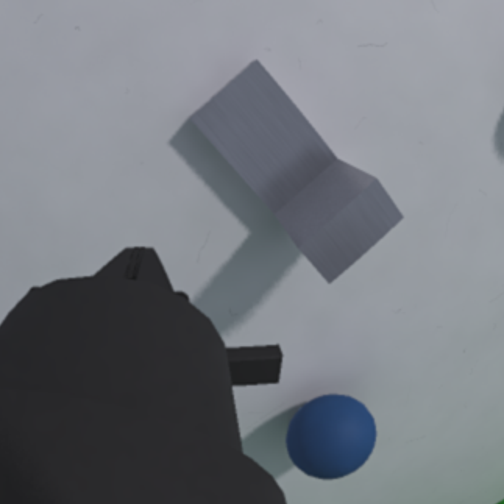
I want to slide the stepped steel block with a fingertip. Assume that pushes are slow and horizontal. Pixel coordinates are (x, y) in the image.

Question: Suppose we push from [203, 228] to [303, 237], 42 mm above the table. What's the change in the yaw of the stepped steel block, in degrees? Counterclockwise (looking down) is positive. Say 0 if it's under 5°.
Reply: 18
